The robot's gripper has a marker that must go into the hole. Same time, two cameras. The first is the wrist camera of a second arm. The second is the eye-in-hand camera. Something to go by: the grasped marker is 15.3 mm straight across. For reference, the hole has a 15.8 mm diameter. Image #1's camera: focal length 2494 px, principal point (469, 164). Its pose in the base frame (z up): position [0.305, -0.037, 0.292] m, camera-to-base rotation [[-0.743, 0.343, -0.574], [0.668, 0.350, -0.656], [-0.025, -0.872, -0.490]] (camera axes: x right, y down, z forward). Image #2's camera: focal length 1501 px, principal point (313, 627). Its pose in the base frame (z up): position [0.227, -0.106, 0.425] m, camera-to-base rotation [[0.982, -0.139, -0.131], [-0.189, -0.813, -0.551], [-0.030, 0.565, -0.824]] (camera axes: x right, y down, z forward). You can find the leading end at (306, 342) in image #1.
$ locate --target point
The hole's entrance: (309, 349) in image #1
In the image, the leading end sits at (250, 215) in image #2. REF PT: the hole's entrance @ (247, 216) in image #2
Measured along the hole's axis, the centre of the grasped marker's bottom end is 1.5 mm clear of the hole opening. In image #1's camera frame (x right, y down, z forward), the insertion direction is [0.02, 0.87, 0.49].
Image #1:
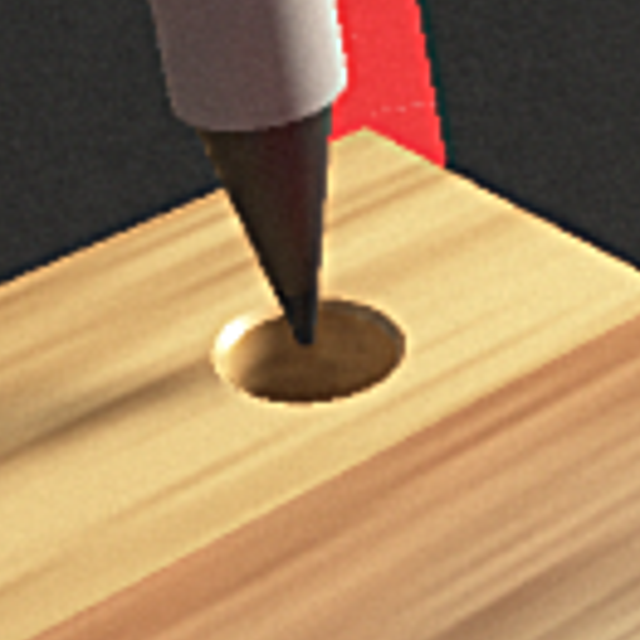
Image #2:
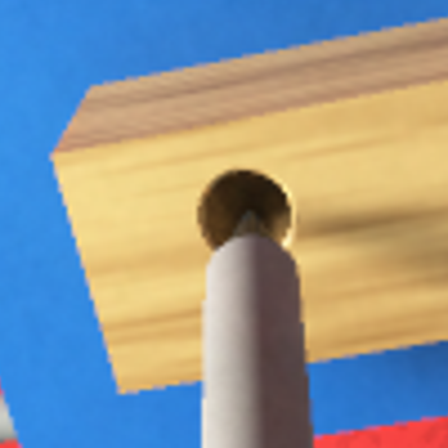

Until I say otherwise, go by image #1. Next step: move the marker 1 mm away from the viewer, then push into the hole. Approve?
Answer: No. Swing the marker's tail end 6° to the right, pivoting on its leading end. Then make that move, and guide it straight in.
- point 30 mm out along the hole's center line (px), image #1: (289, 58)
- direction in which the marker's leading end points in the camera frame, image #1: [0.12, 0.87, 0.47]
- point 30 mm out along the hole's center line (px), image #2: (234, 280)
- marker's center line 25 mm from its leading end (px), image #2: (252, 277)
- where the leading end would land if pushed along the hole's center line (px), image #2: (250, 212)
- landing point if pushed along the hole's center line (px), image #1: (307, 355)

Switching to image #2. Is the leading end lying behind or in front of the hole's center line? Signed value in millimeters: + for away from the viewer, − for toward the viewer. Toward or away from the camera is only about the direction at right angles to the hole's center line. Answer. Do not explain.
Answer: -1
